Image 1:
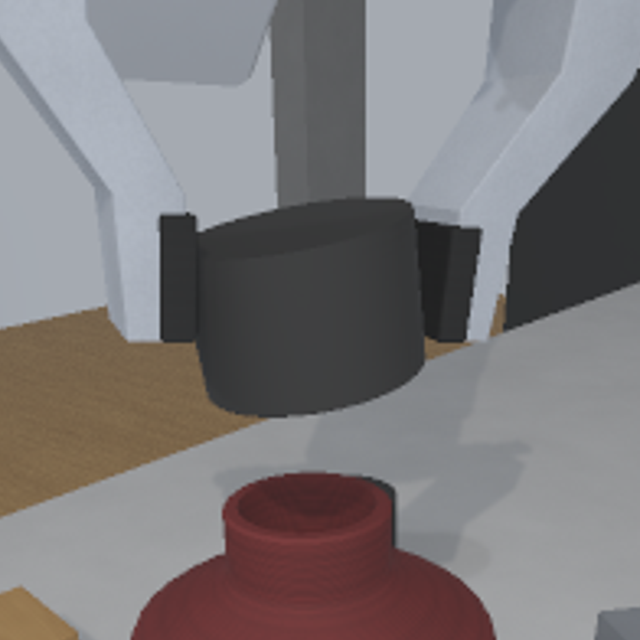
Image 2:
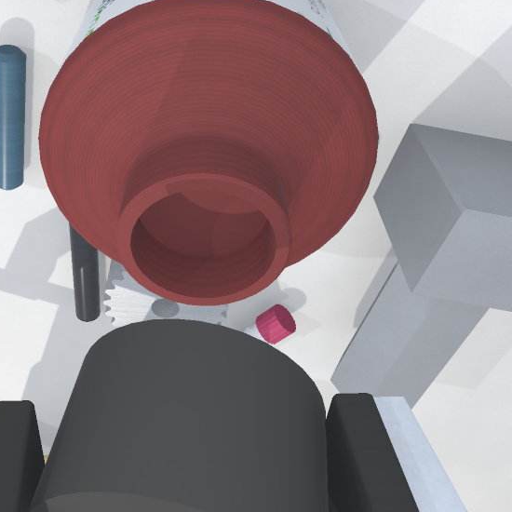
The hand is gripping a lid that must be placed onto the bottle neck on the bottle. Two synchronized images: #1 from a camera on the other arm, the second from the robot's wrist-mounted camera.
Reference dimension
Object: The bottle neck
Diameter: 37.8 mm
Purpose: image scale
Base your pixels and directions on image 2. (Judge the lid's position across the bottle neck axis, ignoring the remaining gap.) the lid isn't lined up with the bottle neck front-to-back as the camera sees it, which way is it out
back, away from the camera

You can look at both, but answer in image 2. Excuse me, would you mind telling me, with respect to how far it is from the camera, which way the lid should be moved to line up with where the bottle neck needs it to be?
Nearer the camera

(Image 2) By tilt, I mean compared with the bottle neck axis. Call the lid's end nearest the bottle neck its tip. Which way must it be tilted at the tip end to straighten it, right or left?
left

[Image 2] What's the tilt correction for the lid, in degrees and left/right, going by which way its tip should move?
8.0° left
